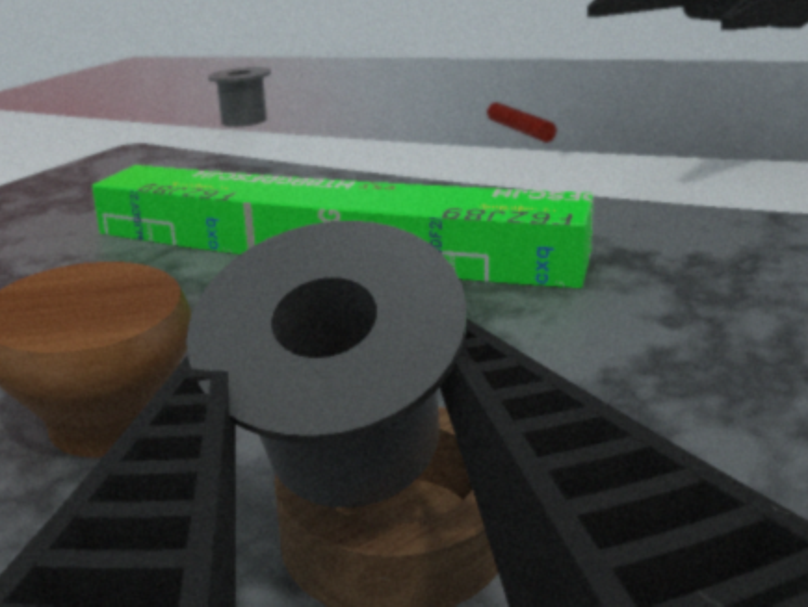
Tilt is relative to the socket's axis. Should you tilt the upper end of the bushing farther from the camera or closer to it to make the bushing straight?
farther
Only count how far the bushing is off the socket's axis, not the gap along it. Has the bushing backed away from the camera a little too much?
No
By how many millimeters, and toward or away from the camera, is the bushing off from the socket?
4.2 mm toward the camera.
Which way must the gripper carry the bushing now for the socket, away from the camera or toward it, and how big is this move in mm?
Away from the camera, 4.2 mm.
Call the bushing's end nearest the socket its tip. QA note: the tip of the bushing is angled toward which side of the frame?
Right
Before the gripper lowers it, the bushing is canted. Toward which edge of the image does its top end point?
Left
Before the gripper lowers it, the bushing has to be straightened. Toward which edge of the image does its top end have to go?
Right
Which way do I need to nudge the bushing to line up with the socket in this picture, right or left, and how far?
Right, 7.2 mm
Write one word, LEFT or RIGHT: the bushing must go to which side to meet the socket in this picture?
RIGHT
